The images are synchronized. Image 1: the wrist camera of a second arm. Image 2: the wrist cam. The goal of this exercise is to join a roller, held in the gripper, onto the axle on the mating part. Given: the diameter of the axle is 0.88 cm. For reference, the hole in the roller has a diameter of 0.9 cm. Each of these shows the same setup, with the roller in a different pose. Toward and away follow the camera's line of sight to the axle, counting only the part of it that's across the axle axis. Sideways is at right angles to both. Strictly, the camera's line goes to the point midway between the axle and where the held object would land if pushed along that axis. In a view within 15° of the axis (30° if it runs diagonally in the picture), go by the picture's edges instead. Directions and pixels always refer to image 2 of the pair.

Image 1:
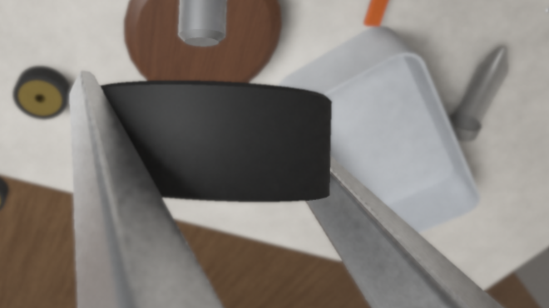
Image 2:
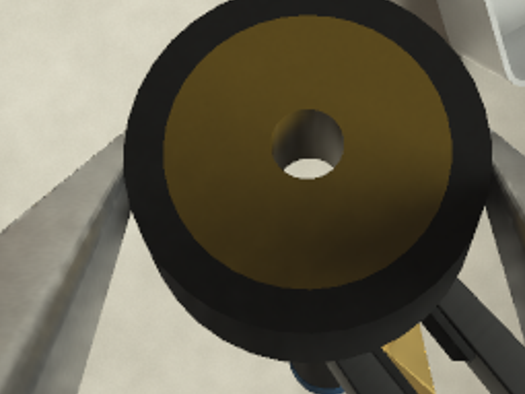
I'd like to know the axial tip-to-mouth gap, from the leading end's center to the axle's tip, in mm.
9.5 mm

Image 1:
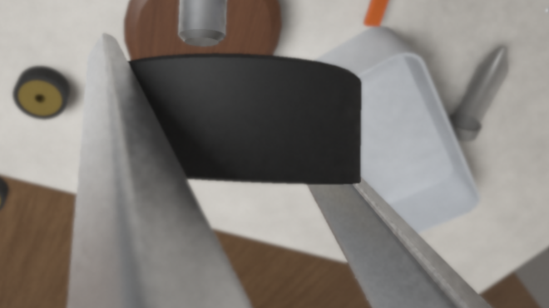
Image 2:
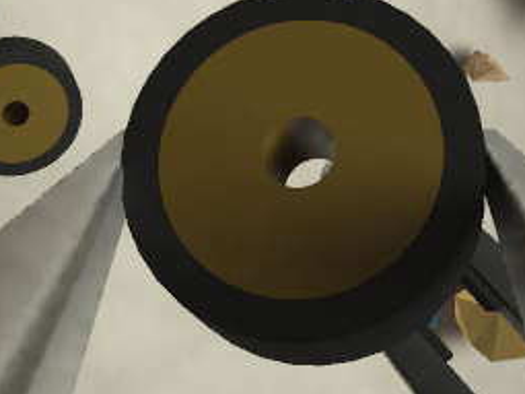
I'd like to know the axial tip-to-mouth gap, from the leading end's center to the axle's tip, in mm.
7.0 mm

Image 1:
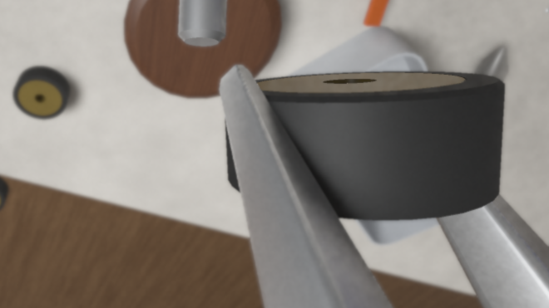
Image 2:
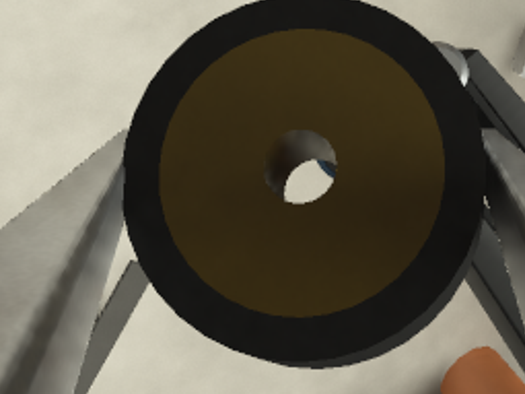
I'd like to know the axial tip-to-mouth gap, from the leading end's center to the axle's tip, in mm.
6.5 mm

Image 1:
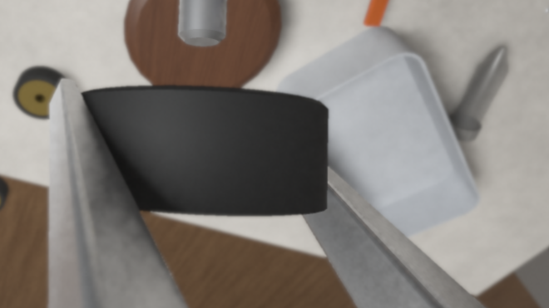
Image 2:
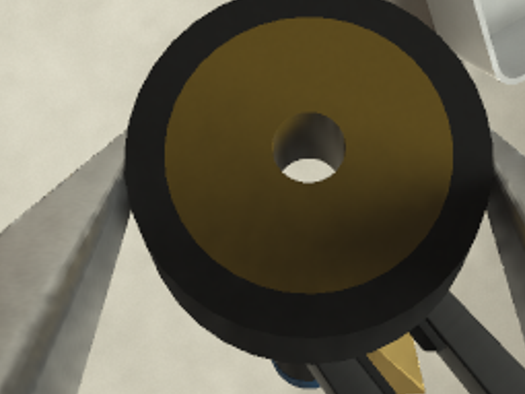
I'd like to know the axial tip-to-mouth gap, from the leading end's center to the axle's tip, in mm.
11.5 mm

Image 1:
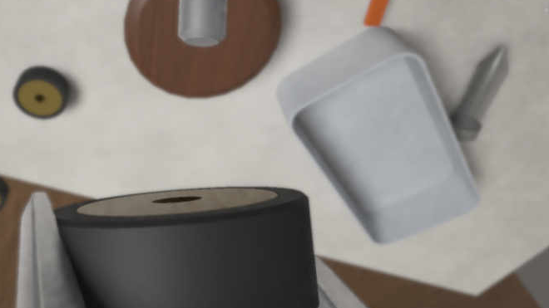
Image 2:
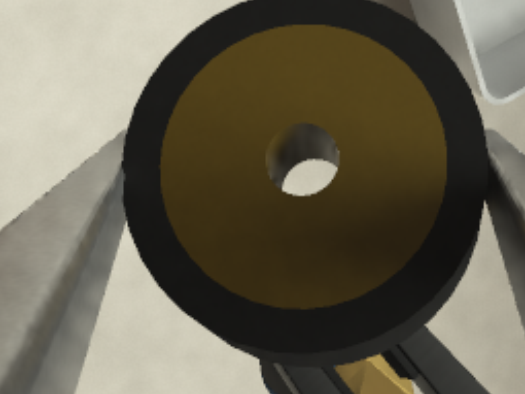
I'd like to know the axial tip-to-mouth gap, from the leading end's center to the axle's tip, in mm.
28.8 mm
